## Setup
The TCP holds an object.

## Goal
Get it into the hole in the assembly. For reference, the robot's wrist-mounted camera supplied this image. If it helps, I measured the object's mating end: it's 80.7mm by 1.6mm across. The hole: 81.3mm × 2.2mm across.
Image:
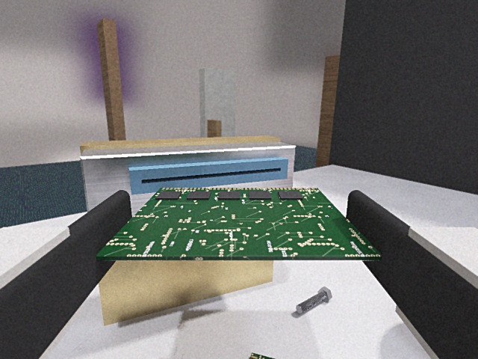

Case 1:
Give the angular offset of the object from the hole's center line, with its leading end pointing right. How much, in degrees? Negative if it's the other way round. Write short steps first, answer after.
Leading end at (238, 188)
50 mm back along its center line: (238, 231)
If it were straight, that would be at (294, 228)
The difference has a component of 50.6 px left
At about 2.56 px/mm, that's 50.6 / 2.56 = 19.8 mm
Its tail end leans asin(19.8 / 50) = 23° that way, so its leading end points right
So: 23
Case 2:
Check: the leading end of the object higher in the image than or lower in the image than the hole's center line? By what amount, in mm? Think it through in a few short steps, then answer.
Leading end at (238, 188), hole at (218, 175)
Gap along the axis ≈ 16.9 mm
Pushed straight in, it lands at (227, 180)
Its miss has a component of 6.5 px down in the image
Scale that way ≈ 1.71 px/mm
Offset = 6.5 / 1.71 = 3.8 mm
So: Lower, 3.8 mm
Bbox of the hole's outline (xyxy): [144, 168, 278, 183]
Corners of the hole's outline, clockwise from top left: (144, 179), (278, 168), (278, 171), (144, 183)
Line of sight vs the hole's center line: 24 deg
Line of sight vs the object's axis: 17 deg
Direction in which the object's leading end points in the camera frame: [0.00, -0.26, 0.97]
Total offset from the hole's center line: 6.7 mm
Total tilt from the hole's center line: 23 deg
